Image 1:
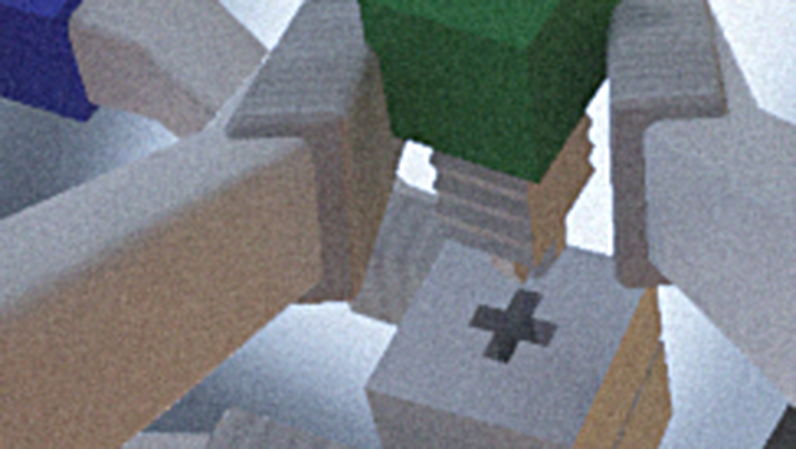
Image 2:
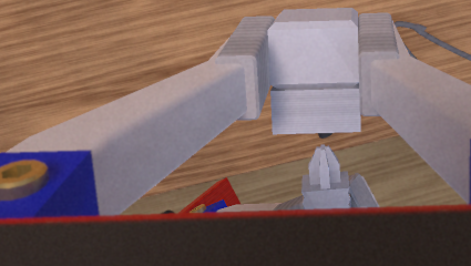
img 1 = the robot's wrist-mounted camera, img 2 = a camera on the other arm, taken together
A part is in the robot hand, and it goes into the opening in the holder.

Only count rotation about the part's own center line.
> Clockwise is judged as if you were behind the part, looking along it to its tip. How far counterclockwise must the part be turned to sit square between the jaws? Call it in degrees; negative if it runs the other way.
26
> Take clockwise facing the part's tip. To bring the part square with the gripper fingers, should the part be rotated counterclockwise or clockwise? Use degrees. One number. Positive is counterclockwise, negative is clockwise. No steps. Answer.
-26
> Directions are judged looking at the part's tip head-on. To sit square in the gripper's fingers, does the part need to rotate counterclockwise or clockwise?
clockwise
